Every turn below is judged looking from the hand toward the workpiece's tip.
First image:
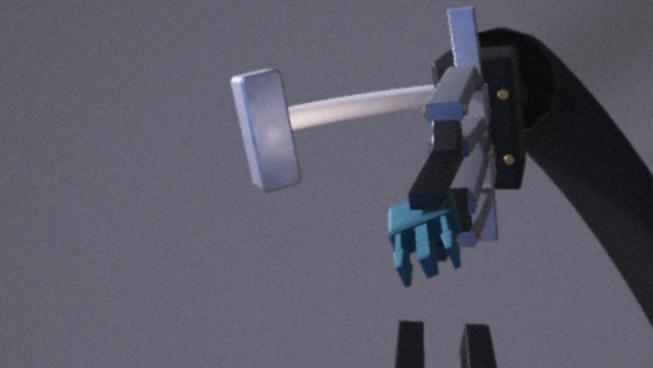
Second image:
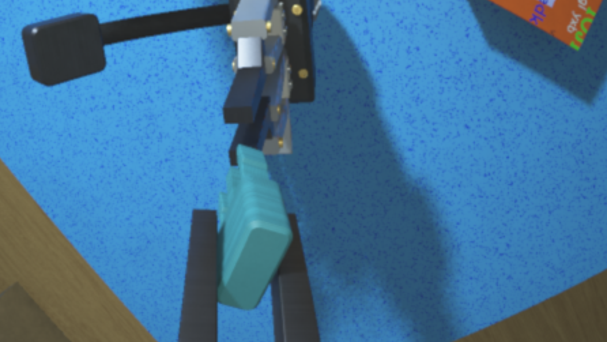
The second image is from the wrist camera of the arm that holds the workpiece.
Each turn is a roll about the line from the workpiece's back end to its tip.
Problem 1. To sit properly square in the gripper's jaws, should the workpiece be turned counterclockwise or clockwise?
Counterclockwise

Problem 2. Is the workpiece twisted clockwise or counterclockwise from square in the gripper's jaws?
Clockwise
